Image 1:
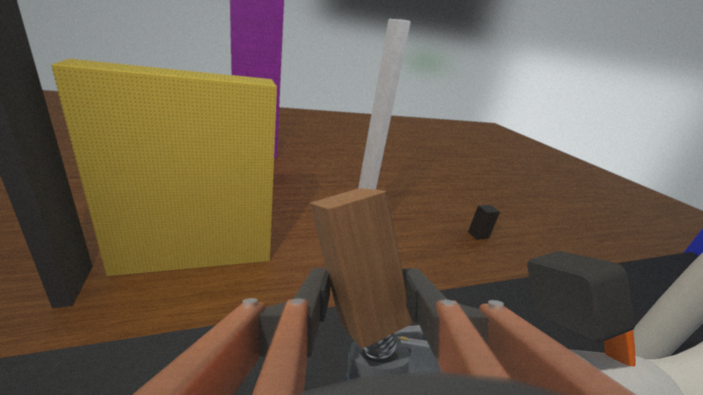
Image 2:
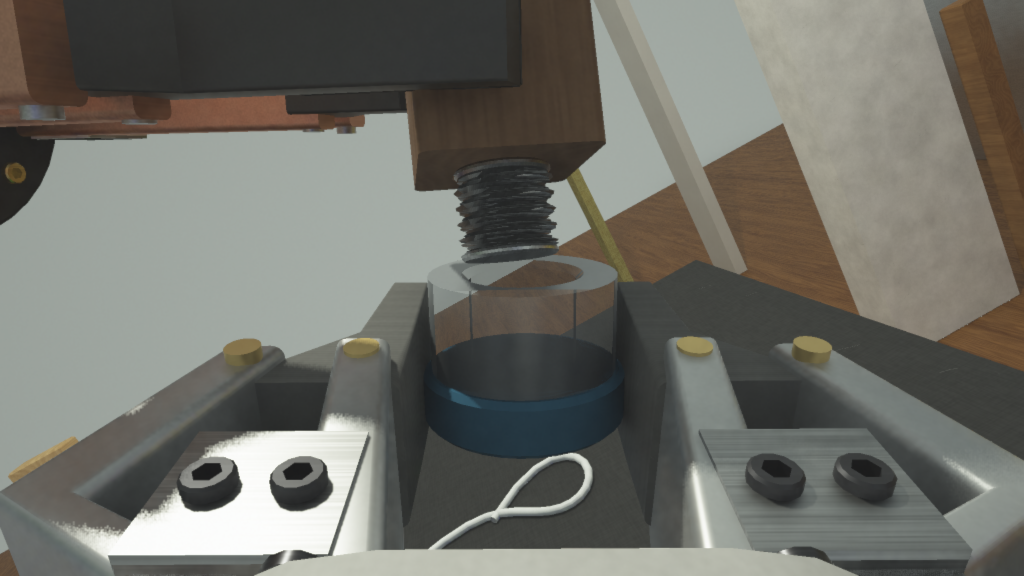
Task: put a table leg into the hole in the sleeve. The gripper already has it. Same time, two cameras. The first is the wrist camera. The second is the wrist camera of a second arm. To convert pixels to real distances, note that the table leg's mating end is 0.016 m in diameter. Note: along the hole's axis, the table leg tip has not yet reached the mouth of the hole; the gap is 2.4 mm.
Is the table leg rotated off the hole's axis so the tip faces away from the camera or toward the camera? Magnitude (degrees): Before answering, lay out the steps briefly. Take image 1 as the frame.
If it were straight, the table leg would be seen about 64° from end-on
It's seen about 54° from end-on
Its rear end leans 64 - 54 = 10° toward the camera, so its tip points away from the camera
=> away, 10°
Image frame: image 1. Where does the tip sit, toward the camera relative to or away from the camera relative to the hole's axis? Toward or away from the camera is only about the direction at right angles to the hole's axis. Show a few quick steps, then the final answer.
Image 1: tip at [380, 348], hole at [379, 351]
Image 2: tip at [510, 257], hole at [522, 272]
Let g be the gap along the axis, d the offset away from image 1's camera, and s the offset to the right in image 1
s ≈ 0.6 mm
In image 1 it looks 1.4 mm out along the axis: 0.89 g + 0.45 d = 1.4
In image 2 it looks -1.8 mm across the axis (right is positive): 0.95 d - 0.32 s = -1.8
Solving: g = 2.4 mm, d = -1.7 mm
=> toward
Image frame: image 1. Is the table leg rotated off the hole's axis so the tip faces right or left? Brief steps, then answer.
Tip at [380, 348]
50 mm back along its center line: [358, 251]
If it were straight, that would be at [385, 244]
The difference has a component of 26.0 px left
At about 2.17 px/mm, that's 26.0 / 2.17 = 12.0 mm
Its rear end leans asin(12.0 / 50) = 14° that way, so its tip points right
=> right
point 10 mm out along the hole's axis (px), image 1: [380, 331]
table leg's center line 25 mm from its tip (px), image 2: [494, 101]
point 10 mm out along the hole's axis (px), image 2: [521, 209]
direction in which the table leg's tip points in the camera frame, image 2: [0.10, 0.99, -0.04]
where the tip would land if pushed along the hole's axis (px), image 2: [511, 272]
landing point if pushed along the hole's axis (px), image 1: [380, 353]
